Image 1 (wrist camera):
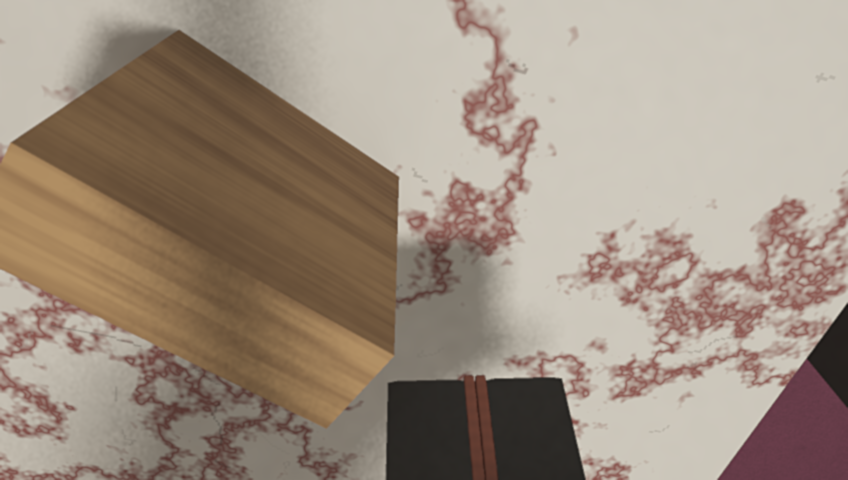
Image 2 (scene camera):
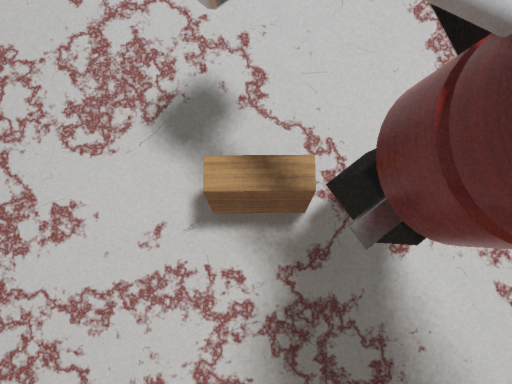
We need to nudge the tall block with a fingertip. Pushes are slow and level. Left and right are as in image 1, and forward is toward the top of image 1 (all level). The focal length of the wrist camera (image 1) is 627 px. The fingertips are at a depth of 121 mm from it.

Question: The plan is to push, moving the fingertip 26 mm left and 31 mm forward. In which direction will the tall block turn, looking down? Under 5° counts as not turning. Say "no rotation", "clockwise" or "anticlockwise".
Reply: anticlockwise
